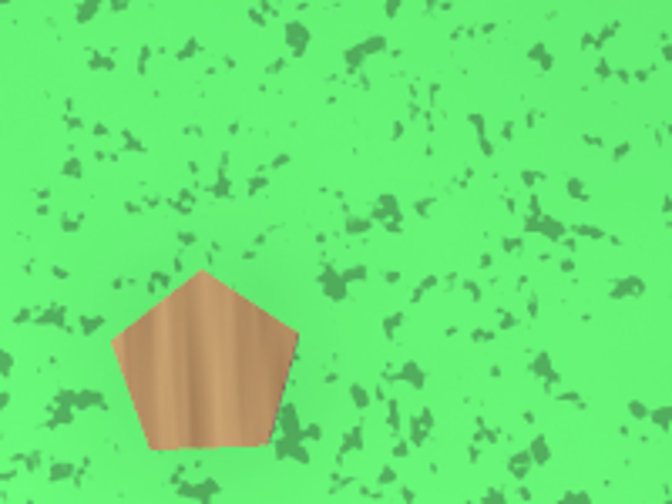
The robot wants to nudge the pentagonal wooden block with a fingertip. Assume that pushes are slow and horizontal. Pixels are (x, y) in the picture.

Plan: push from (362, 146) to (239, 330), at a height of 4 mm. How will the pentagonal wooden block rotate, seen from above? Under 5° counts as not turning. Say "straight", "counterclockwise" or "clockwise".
straight

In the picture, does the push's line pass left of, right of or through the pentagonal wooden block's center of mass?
Through it

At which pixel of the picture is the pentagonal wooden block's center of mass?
(208, 369)

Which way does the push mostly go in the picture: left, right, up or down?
down
